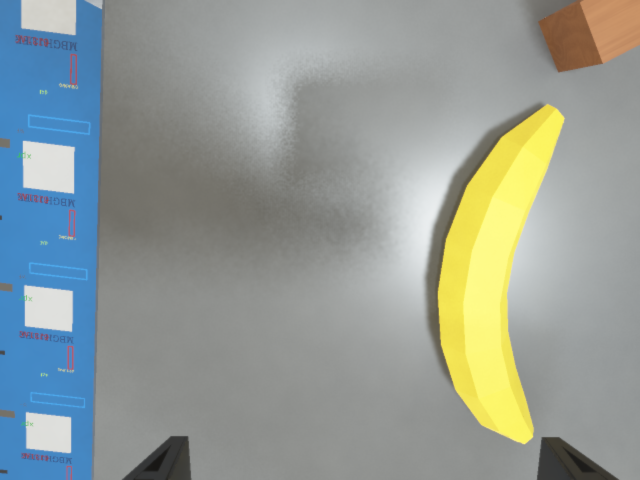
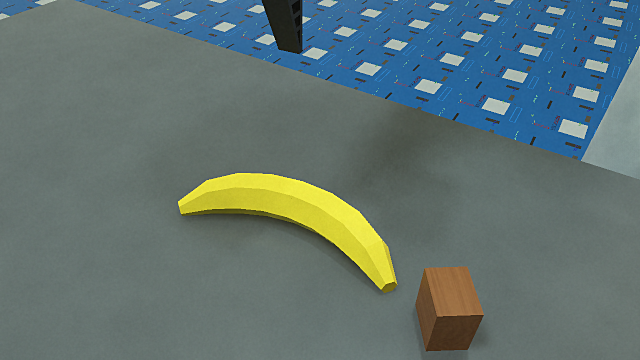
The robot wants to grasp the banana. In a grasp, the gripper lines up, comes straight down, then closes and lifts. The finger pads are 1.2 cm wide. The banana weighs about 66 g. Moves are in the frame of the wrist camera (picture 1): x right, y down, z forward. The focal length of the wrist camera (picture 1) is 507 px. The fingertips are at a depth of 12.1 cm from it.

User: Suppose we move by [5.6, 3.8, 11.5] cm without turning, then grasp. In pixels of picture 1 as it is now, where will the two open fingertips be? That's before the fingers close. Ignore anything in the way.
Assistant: [373, 434] and [552, 435]

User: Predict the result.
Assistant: It slips out of the fingers as they lift.

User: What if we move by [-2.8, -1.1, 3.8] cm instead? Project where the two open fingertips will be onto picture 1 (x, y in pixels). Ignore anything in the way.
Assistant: [131, 371] and [396, 371]

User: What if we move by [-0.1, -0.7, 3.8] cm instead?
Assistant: [219, 385] and [484, 385]

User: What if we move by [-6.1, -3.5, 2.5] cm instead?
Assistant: [0, 300] and [289, 301]

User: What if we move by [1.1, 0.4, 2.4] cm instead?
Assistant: [249, 437] and [541, 437]

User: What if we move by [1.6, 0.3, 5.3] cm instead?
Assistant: [276, 401] and [518, 402]
